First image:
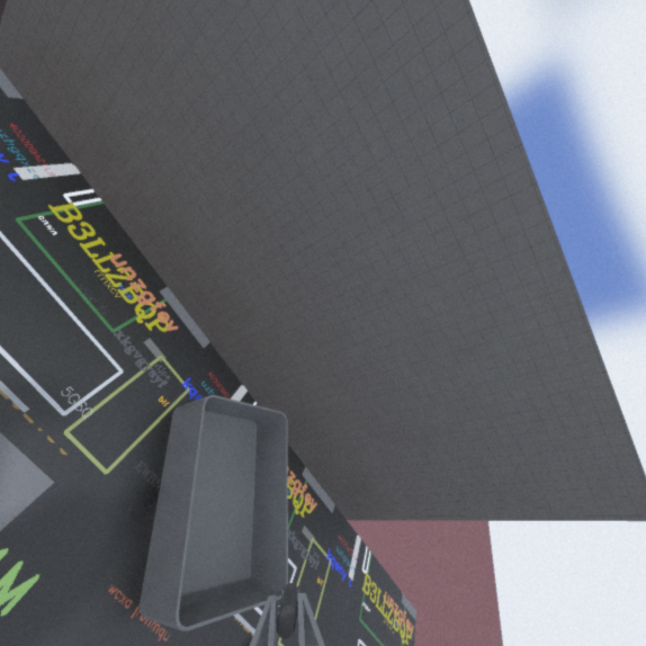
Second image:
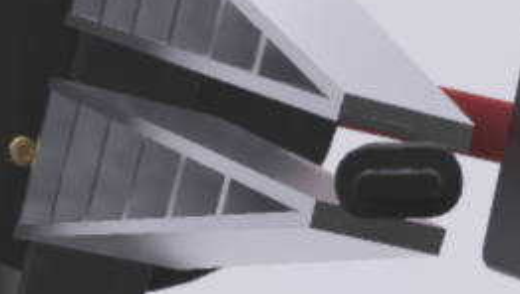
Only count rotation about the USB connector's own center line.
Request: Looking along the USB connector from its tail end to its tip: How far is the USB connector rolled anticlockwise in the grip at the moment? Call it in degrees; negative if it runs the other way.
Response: -16
